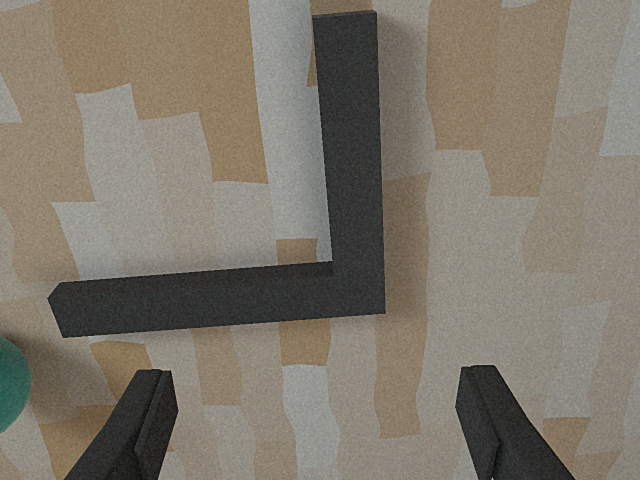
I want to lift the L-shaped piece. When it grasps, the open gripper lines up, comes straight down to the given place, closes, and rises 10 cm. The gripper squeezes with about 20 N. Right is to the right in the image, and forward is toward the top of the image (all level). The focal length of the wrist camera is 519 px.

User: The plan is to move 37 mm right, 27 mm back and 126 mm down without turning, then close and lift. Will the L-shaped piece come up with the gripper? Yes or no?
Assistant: Yes

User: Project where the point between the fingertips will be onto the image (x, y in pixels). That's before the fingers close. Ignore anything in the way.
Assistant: (391, 244)

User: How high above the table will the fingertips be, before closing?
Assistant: 8 mm

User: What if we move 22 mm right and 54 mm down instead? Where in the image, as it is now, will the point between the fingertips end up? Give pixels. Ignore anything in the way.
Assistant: (379, 275)

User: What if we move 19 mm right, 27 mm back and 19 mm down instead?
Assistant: (376, 409)

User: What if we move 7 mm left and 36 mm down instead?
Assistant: (292, 305)
